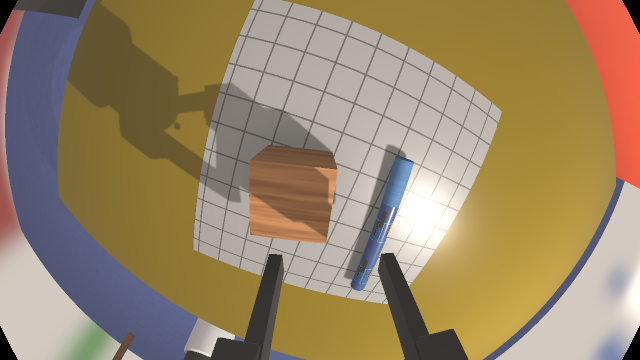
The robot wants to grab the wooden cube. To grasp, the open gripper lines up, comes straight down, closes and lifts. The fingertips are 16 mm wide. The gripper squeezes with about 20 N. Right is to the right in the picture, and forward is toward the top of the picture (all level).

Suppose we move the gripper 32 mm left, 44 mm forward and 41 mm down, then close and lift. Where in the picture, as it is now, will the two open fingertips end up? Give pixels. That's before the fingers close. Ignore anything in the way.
(247, 184) and (332, 184)

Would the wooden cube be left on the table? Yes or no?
No

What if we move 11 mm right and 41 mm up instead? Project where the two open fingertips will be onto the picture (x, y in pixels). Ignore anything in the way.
(294, 309) and (411, 302)

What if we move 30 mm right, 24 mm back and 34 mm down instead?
(325, 259) and (398, 256)

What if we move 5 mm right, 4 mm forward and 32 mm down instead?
(294, 233) and (376, 233)
